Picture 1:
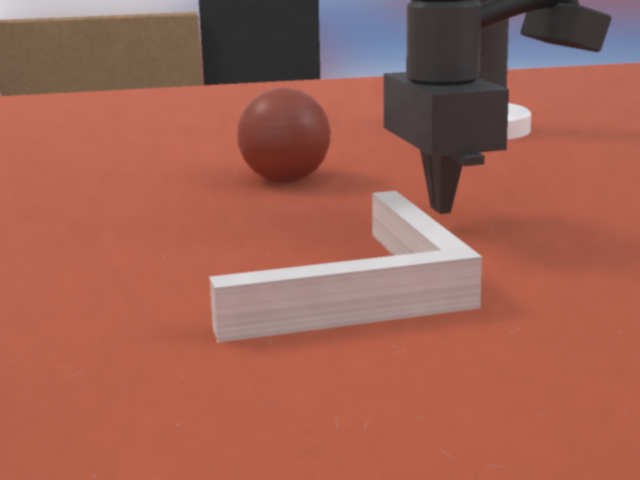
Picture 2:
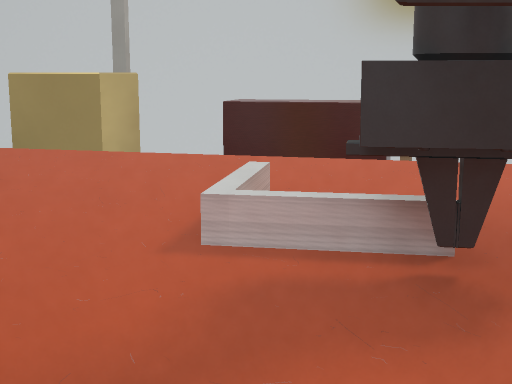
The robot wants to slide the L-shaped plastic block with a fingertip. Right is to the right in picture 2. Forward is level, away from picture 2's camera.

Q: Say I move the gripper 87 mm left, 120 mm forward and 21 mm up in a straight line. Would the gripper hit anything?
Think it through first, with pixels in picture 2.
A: Path of the gripper's tip: [454, 246] to [264, 166]
Height above the table: 13 mm to 34 mm
After 37 mm, a finger hits the L-shaped plastic block at [397, 199].
Answer: Yes
